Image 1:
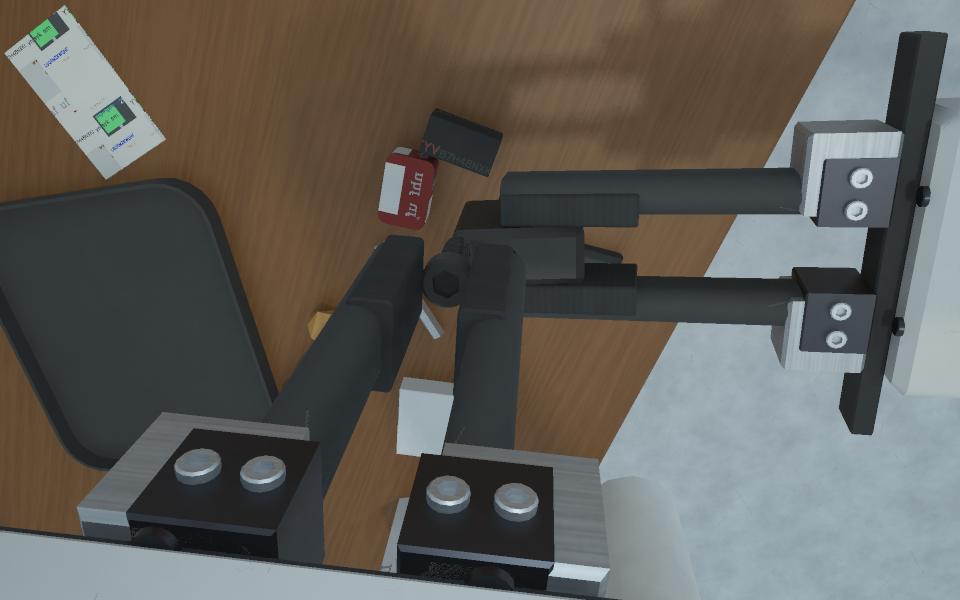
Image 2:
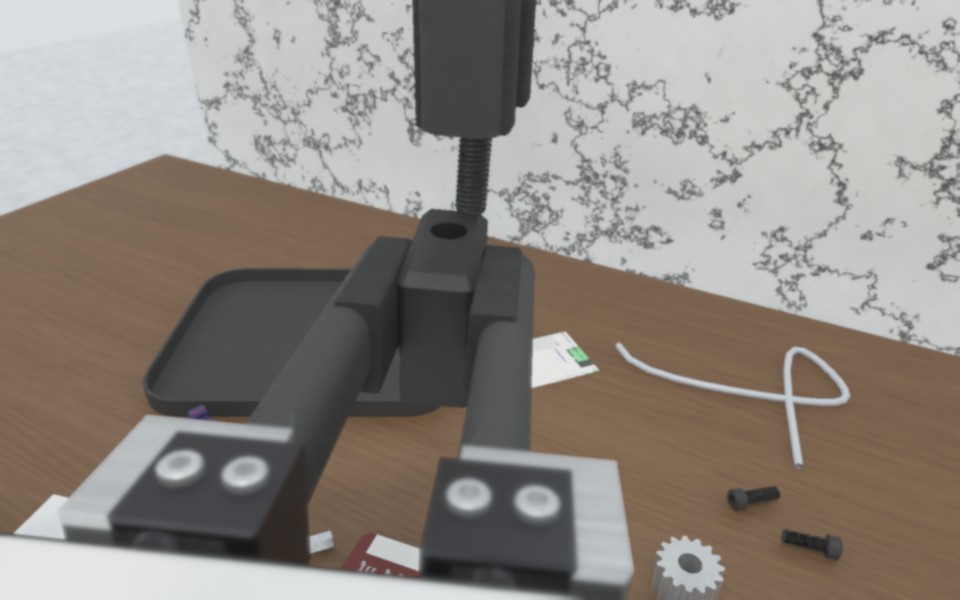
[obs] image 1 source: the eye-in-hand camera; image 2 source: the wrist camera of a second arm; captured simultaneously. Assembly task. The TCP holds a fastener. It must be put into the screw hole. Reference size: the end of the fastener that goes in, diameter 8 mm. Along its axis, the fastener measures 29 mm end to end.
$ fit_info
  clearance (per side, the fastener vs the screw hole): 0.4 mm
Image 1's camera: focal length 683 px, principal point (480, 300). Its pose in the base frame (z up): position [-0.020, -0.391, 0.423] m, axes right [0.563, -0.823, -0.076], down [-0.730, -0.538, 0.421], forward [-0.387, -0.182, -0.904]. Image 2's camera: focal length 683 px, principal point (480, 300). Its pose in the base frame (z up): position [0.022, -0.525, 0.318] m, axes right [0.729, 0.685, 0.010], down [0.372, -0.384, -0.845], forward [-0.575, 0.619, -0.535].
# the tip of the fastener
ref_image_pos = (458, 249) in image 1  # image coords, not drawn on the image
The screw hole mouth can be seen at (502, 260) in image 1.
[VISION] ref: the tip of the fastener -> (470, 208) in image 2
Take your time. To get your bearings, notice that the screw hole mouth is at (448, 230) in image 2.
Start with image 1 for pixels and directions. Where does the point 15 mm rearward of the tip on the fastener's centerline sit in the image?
(452, 266)
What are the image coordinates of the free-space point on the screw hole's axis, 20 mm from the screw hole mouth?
(498, 287)
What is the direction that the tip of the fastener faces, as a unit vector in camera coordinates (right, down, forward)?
[0.07, -0.36, 0.93]
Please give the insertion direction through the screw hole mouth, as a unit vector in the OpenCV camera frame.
[0.08, -0.39, 0.92]
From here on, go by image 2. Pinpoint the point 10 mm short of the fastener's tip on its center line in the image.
(473, 170)
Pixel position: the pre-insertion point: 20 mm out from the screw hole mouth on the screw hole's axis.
(450, 148)
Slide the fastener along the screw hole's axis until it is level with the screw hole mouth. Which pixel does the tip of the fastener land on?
(470, 210)
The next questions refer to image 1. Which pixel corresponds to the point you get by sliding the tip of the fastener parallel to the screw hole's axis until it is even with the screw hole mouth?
(458, 248)
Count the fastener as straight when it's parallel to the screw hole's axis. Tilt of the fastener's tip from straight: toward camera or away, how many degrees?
Away, 1.9°
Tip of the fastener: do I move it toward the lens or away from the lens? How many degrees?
Toward the lens, 1.9°
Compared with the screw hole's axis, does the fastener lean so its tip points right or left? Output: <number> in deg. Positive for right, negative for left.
-0.1
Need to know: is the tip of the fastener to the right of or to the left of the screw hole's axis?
left
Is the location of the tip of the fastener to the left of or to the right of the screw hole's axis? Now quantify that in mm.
13 mm left
